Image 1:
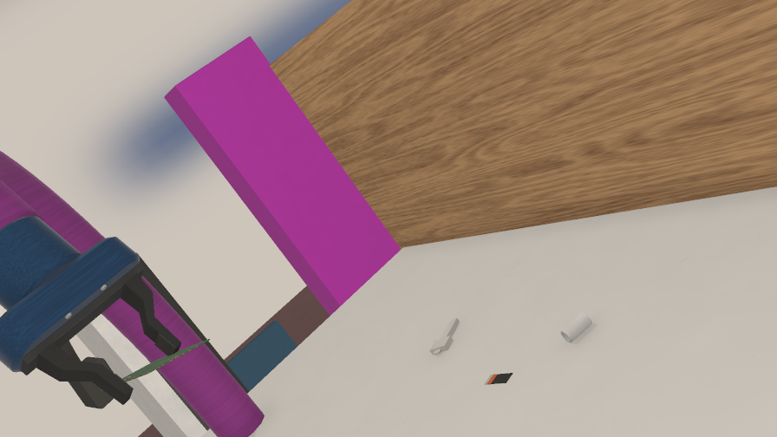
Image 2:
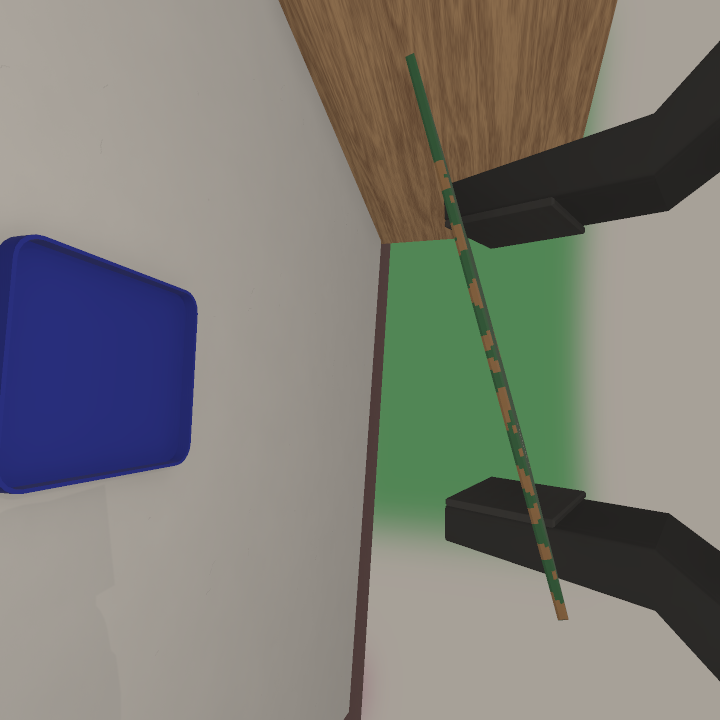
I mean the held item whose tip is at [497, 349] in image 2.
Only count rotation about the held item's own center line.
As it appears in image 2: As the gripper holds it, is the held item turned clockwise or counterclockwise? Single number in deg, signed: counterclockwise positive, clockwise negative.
14.5
